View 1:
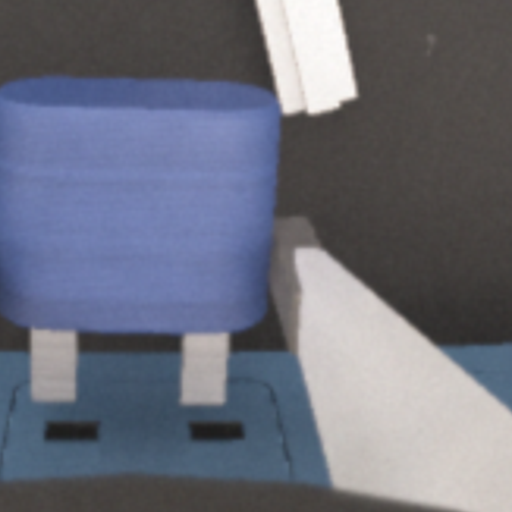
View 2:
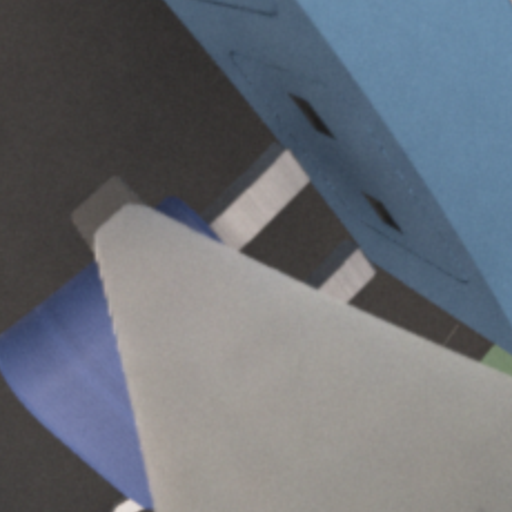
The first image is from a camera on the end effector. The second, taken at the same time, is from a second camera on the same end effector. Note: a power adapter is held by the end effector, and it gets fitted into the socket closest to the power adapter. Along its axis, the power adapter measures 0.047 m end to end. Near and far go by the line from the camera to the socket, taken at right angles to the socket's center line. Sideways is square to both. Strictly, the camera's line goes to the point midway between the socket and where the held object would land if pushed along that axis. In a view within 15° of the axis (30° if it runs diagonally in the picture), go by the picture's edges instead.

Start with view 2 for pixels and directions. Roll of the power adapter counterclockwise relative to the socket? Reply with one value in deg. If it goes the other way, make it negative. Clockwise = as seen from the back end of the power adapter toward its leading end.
0.0

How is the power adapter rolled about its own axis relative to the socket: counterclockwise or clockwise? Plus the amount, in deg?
0.0°

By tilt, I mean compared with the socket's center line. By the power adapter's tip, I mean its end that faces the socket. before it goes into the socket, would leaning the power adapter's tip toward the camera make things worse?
no

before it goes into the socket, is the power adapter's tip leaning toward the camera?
no

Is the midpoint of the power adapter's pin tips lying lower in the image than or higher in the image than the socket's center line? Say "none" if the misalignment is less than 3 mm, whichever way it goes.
none

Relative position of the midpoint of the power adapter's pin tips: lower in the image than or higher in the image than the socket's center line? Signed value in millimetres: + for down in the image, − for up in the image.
+2
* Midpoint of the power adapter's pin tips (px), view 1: (127, 398)
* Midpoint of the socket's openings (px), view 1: (144, 431)
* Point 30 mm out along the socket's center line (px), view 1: (145, 248)
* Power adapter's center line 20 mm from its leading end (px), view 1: (131, 277)
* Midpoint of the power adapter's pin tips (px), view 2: (330, 208)
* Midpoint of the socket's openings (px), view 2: (349, 166)
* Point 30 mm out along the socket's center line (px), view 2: (194, 318)
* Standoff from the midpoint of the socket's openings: 6 mm
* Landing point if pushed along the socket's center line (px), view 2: (358, 178)
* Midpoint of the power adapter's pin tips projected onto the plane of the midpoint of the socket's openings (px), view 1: (128, 432)
